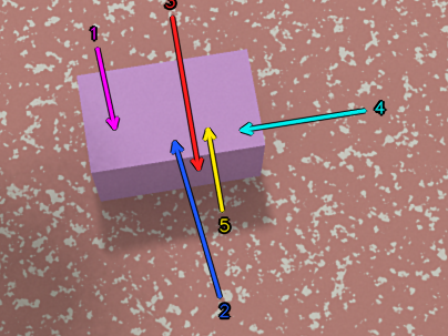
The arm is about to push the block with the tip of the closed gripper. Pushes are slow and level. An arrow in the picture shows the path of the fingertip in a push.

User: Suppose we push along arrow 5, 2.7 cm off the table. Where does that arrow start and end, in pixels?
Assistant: From (222, 210) to (208, 129)

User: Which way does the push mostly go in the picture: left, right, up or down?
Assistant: up

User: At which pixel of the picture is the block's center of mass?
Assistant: (171, 127)

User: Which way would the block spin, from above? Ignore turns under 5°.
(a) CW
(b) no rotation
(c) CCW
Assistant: c
